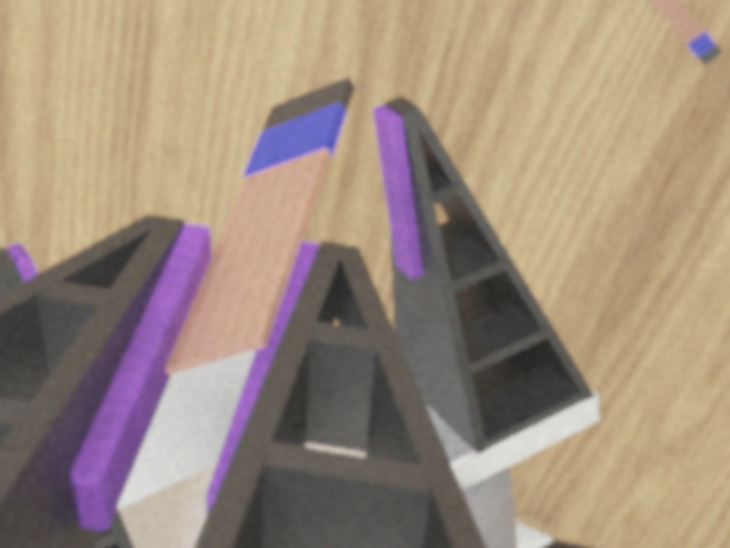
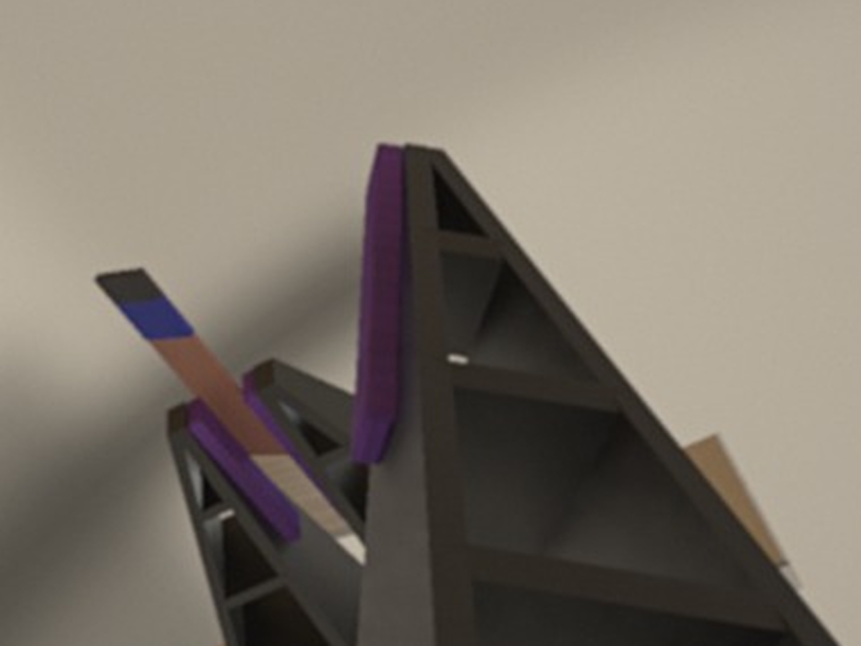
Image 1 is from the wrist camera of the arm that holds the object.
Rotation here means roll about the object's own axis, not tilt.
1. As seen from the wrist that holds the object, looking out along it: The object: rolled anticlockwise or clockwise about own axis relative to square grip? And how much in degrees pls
anticlockwise, 31°

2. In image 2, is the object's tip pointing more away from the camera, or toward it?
toward

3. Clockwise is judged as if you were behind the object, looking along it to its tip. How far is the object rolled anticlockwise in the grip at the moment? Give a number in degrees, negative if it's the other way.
31

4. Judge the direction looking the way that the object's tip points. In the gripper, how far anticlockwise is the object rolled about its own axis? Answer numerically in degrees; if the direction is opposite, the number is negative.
31
